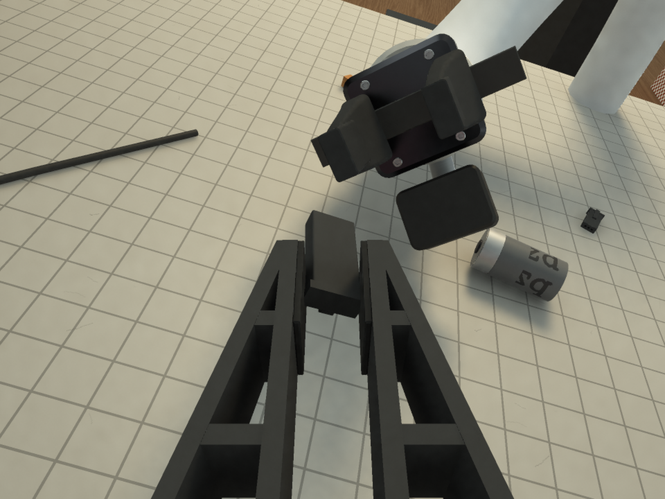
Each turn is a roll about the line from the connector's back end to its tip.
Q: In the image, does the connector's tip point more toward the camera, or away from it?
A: away
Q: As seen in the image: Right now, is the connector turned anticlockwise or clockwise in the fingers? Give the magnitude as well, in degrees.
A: 23° clockwise
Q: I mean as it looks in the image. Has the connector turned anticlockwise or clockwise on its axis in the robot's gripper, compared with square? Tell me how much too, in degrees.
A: 23° clockwise
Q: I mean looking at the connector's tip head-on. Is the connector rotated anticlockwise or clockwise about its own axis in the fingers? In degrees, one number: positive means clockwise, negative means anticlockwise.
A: -23
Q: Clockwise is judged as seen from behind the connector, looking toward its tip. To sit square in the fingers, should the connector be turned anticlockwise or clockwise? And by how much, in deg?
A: 23° anticlockwise
